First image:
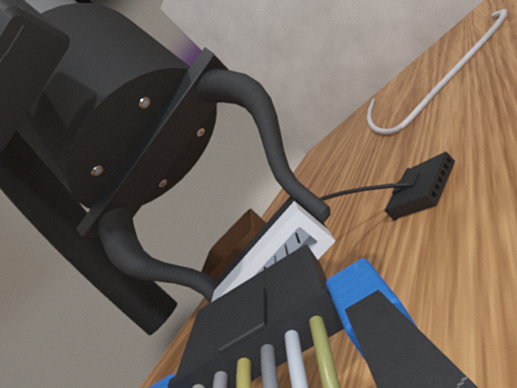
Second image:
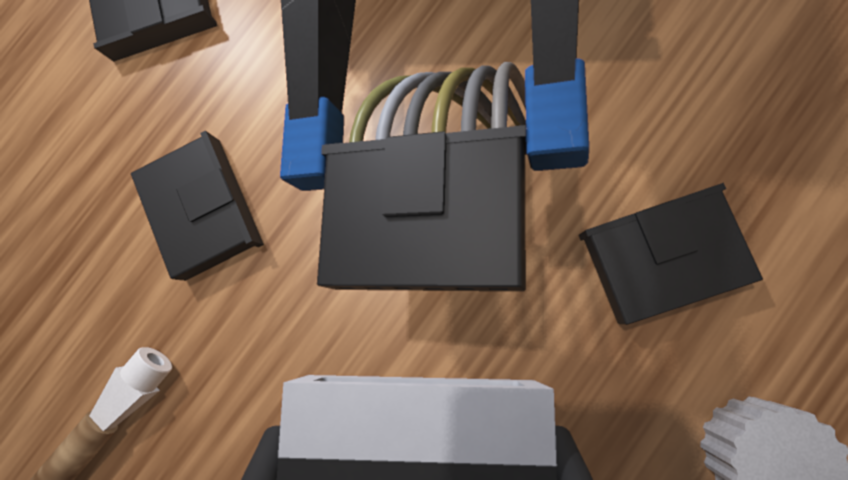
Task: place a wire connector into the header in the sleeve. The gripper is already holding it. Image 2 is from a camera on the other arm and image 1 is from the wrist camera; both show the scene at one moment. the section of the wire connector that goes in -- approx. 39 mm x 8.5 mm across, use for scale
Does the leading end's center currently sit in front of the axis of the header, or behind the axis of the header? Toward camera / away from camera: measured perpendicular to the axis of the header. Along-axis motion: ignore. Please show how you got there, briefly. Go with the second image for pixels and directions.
The second image: leading end at [418, 288], header at [418, 381]
The first image: leading end at [258, 288], header at [271, 275]
Let g be the gap along the axis, d the offset away from the second image's camera, and s the offset to the right in the second image
s ≈ -0.4 mm
In the second image it looks 16.7 mm out along the axis: 1.0 g + 0.09 d = 16.7
In the first image it looks -4.2 mm across the axis (right is positive): 0.73 d - 0.68 s = -4.2
Solving: g = 17.3 mm, d = -6.1 mm
Final answer: in front
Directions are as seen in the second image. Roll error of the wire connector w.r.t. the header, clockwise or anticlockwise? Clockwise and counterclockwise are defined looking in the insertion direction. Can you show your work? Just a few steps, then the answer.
Across its leading end, its midline runs from [325, 288] to [524, 289]
Matched to the header, that would run from [315, 285] to [522, 292]
So it's rolled about 16° clockwise
Final answer: clockwise
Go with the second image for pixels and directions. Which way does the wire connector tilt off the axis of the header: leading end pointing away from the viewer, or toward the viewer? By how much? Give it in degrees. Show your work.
Leading end at [418, 288]
20 mm back along its center line: [422, 186]
If it were straight, that would be at [420, 186]
The difference has a component of 0.2 px toward the viewer
At about 1.6 px/mm, that's 0.2 / 1.6 = 0.1 mm
Its back end leans asin(0.1 / 20) = 0° that way
Final answer: 0°
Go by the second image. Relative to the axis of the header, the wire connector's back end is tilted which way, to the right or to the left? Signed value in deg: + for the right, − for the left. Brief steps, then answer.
Leading end at [418, 288]
20 mm back along its center line: [422, 186]
If it were straight, that would be at [420, 186]
The difference has a component of 2.0 px to the right
At about 5.11 px/mm, that's 2.0 / 5.11 = 0.4 mm
Its back end leans asin(0.4 / 20) = 1° that way, so its leading end points to the left
Final answer: 1
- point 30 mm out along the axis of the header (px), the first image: [275, 327]
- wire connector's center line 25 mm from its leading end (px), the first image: [256, 345]
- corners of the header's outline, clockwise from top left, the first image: [299, 225], [318, 242], [244, 321], [225, 306]
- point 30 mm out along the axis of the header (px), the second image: [421, 230]
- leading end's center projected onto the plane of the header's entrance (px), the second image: [416, 384]
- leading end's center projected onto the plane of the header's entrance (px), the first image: [258, 264]
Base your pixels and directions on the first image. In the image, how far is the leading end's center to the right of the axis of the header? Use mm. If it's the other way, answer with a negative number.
-4.3
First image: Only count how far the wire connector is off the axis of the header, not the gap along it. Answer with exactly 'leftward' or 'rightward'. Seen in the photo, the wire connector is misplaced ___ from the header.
leftward
